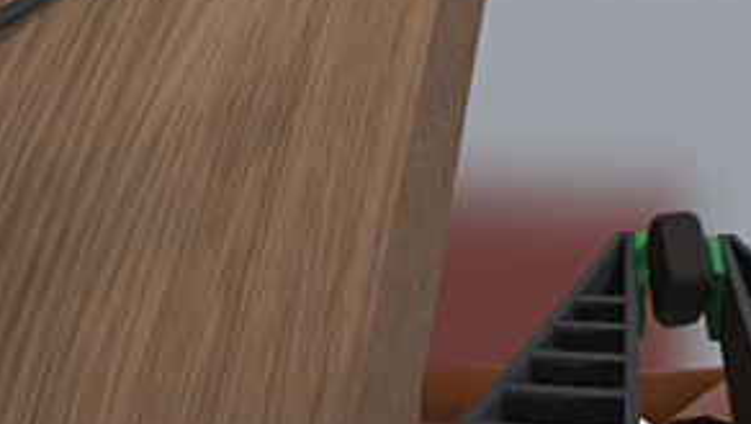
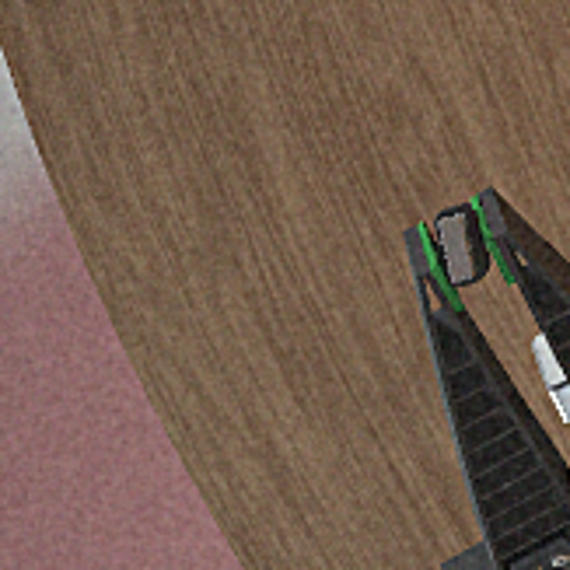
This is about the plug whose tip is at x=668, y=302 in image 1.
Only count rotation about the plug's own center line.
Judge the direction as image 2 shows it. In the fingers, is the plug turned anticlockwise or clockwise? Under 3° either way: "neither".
clockwise
